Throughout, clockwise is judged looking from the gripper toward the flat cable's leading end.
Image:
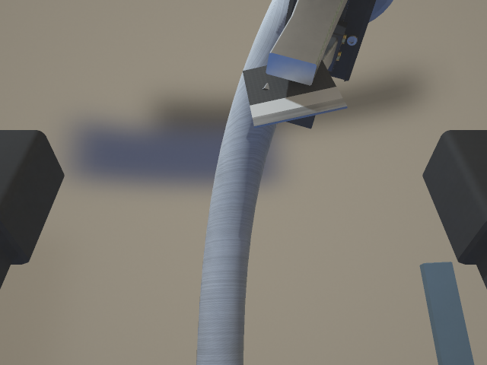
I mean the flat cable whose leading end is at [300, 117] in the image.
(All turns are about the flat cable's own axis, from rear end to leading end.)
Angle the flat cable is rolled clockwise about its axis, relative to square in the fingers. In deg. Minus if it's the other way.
18
